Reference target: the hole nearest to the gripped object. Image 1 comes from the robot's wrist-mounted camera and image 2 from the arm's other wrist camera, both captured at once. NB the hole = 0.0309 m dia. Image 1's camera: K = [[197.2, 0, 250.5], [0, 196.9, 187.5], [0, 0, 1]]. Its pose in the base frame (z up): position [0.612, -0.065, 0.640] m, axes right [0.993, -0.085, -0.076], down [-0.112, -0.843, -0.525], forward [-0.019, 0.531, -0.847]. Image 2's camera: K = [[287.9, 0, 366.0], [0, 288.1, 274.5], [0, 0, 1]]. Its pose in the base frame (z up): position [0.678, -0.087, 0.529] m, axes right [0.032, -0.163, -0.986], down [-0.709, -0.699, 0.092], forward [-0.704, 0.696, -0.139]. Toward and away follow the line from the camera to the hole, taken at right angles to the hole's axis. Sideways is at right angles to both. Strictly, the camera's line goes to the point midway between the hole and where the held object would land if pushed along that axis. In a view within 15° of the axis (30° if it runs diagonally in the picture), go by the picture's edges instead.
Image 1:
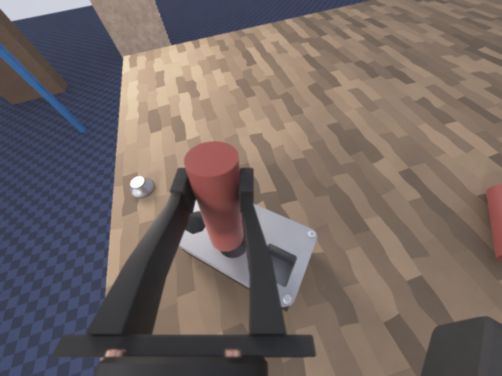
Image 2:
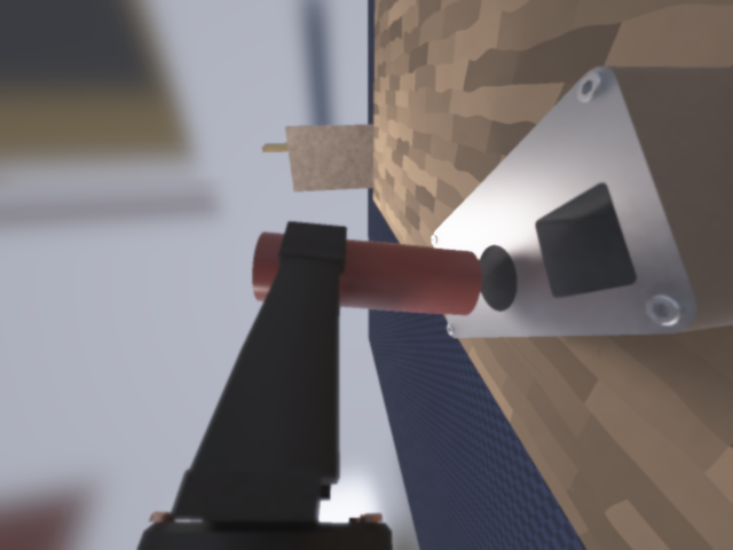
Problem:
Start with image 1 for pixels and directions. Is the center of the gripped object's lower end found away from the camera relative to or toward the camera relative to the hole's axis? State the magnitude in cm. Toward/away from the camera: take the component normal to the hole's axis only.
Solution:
0.40 cm away
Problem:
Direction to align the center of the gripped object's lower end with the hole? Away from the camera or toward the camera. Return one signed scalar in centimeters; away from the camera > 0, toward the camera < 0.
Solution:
-0.40
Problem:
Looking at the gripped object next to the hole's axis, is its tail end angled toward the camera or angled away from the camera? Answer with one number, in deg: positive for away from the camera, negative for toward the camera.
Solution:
6
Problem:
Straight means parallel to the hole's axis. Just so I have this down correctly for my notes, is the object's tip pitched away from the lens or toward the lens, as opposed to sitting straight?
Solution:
Toward
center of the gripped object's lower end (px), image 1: (226, 235)
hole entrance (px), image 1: (233, 241)
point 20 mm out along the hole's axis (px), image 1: (230, 234)
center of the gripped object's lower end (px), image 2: (465, 282)
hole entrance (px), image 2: (495, 277)
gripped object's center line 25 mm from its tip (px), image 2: (413, 278)
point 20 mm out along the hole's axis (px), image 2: (453, 282)
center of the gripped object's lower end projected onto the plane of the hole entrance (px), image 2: (489, 280)
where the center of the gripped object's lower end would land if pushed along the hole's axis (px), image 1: (229, 239)
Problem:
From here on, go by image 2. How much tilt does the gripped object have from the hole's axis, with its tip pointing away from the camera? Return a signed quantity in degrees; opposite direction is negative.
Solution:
-2
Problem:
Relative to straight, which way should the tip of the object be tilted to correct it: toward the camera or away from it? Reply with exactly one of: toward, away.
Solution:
away
